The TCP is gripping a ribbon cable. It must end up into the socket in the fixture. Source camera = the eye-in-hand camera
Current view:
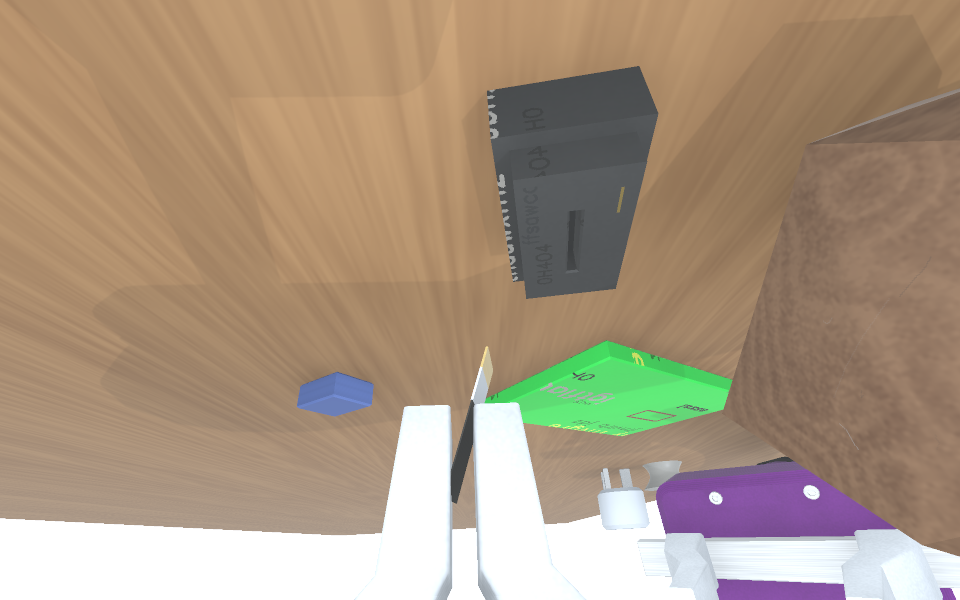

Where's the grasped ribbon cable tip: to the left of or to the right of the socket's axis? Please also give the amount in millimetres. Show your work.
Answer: Tip at (489, 359), socket at (573, 244)
Gap along the axis ≈ 4.6 mm
Pushed straight in, it lands at (488, 337)
Its miss has a component of 91.8 px to the left
Scale that way ≈ 5.95 px/mm
Offset = 91.8 / 5.95 = 15.4 mm
Final answer: Left, 15.4 mm

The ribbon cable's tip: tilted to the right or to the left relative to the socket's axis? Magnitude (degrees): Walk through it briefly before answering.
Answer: Tip at (489, 359)
20 mm back along its center line: (460, 465)
If it were straight, that would be at (495, 469)
The difference has a component of 35.5 px to the left
At about 5.83 px/mm, that's 35.5 / 5.83 = 6.1 mm
Its rear end leans asin(6.1 / 20) = 18° that way, so its tip points to the right
Final answer: Right, 18 deg

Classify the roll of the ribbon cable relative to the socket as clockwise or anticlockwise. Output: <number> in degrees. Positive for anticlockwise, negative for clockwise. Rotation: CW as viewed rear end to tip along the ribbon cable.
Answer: -3

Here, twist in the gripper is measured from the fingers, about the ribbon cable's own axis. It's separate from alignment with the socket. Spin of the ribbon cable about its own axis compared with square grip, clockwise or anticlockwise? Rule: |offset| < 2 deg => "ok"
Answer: Anticlockwise

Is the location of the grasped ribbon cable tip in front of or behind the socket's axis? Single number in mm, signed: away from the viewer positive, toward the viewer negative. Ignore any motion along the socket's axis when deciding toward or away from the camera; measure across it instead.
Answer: 26.8

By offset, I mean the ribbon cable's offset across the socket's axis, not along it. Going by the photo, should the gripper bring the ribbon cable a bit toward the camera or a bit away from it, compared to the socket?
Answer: A bit toward the camera, 26.8 mm.
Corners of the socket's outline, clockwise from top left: (570, 212), (582, 211), (577, 271), (567, 272)
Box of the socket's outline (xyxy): [567, 211, 582, 272]
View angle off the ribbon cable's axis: 70 deg
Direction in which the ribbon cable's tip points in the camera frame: [0.26, -0.85, 0.45]
